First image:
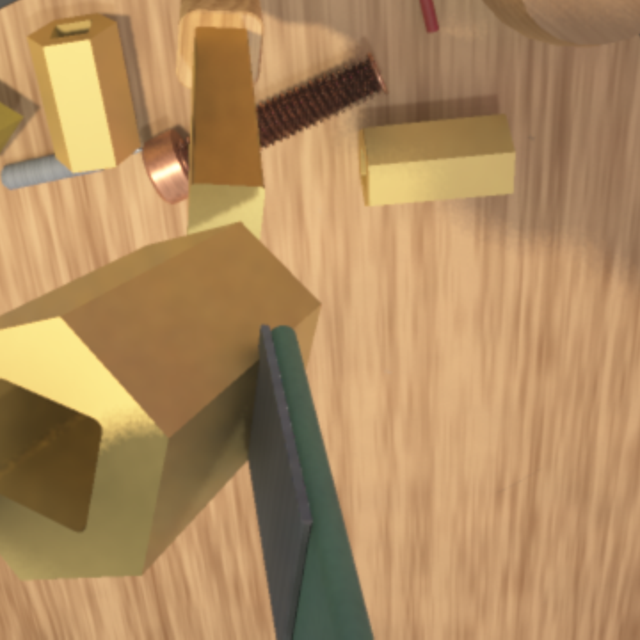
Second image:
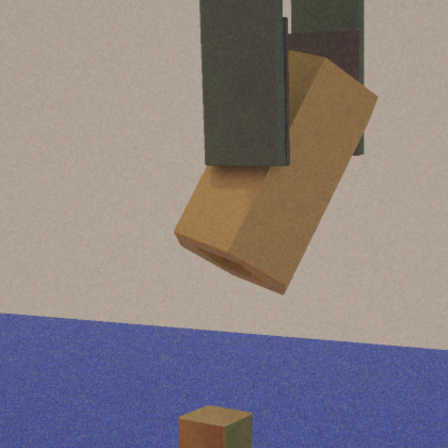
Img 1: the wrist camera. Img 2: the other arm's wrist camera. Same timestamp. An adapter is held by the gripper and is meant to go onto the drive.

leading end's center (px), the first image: (220, 323)
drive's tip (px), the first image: (225, 217)
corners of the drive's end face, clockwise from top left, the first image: (190, 183), (265, 187), (258, 250), (186, 246)
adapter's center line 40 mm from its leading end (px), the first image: (72, 430)
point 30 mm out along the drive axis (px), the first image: (228, 320)
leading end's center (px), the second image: (230, 265)
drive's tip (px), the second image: (215, 415)
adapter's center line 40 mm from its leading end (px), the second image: (308, 108)
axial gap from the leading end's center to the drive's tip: 34 mm
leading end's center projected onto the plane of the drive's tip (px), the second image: (229, 415)
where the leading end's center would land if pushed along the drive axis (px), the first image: (218, 203)
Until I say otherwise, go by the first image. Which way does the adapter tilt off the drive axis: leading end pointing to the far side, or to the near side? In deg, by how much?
far side, 18°
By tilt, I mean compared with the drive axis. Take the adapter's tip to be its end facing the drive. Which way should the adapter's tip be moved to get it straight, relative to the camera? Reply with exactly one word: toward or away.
toward
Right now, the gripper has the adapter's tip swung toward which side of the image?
Right
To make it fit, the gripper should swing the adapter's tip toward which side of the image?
Left
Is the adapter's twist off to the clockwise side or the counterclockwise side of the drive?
clockwise
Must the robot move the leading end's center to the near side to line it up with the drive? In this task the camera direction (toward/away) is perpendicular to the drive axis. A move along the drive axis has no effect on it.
no
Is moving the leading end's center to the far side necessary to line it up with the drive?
yes
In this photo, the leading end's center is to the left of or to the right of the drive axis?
left
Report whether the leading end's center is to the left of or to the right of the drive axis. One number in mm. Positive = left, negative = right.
1
